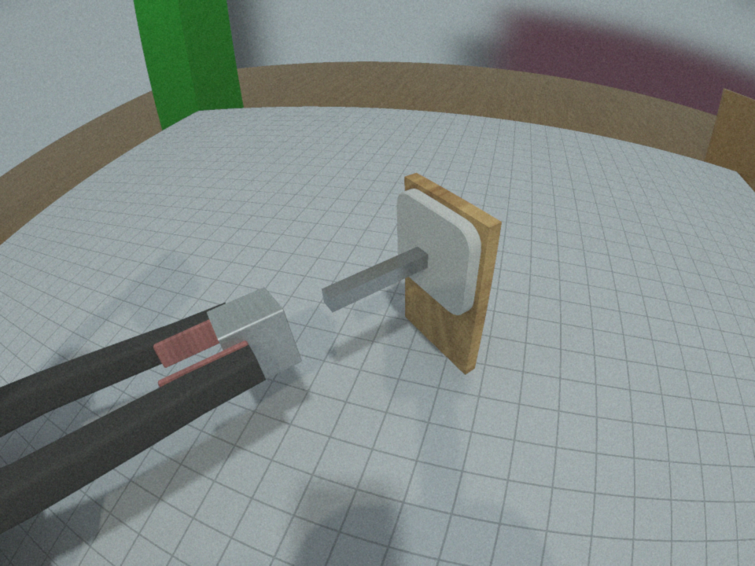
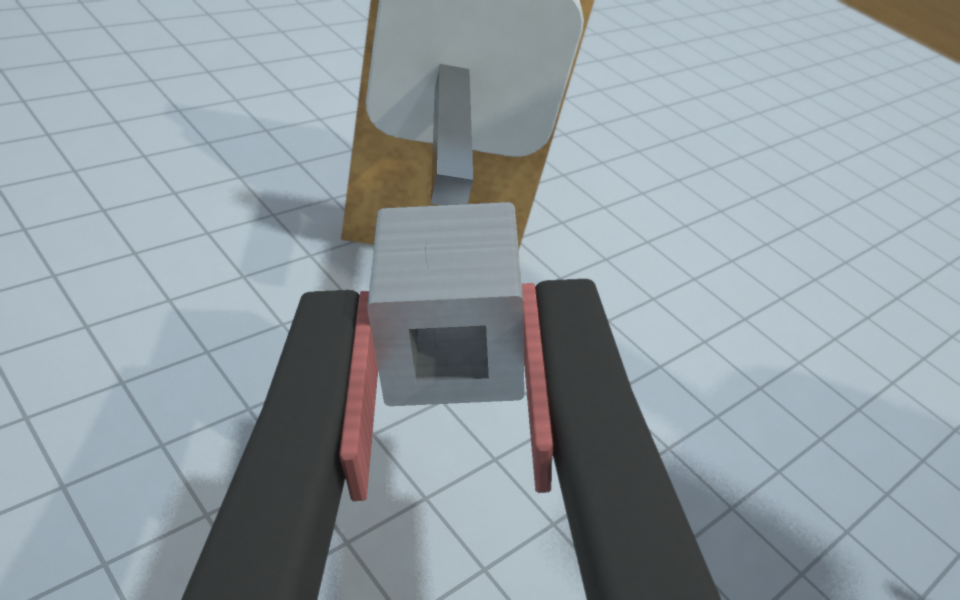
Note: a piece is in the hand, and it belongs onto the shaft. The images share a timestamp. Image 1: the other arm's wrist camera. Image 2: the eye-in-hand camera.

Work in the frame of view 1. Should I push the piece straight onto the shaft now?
No. Roll the piece 14 deg clockwise, as seen from its tail end. Then push it straight on.
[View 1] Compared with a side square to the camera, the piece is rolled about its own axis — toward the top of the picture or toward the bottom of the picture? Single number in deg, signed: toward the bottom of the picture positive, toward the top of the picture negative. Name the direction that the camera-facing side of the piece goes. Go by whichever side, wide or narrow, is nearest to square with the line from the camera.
30
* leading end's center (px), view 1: (282, 323)
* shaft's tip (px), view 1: (326, 300)
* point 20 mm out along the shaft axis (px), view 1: (272, 325)
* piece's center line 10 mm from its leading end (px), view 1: (254, 336)
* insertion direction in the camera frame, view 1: [0.83, -0.39, 0.39]
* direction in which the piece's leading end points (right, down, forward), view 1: [0.83, -0.39, 0.39]
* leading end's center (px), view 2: (450, 257)
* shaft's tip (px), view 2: (451, 191)
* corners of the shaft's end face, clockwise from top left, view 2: (436, 173), (473, 179), (466, 209), (430, 203)
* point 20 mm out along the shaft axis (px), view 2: (451, 267)
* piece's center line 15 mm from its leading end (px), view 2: (449, 324)
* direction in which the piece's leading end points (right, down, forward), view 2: [-0.02, -0.67, 0.74]
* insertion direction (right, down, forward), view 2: [-0.02, -0.67, 0.74]
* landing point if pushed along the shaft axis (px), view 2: (450, 196)
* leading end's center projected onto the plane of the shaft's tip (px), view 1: (327, 302)
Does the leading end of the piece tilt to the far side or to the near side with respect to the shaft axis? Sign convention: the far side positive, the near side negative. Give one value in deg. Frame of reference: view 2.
0
